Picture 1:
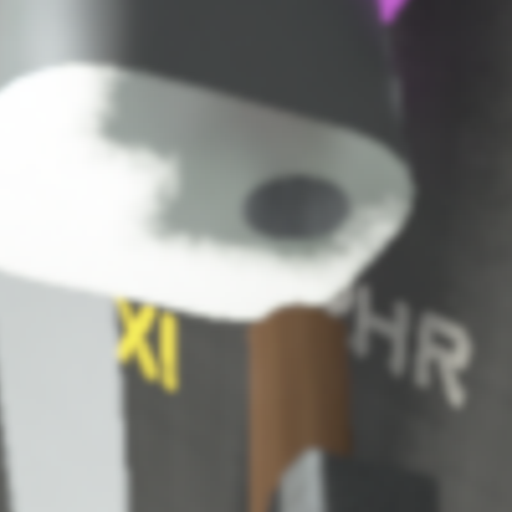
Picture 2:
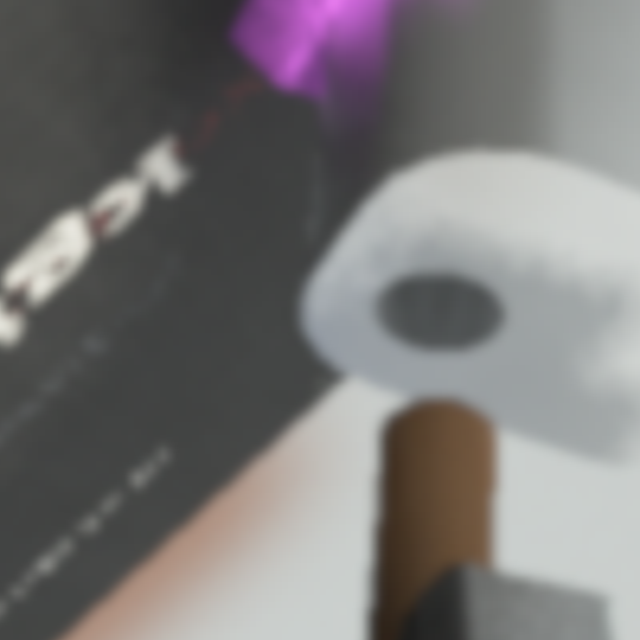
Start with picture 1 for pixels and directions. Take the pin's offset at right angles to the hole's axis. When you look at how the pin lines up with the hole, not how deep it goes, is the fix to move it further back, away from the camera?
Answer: No

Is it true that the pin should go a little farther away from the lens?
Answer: No

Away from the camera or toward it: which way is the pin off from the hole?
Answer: away
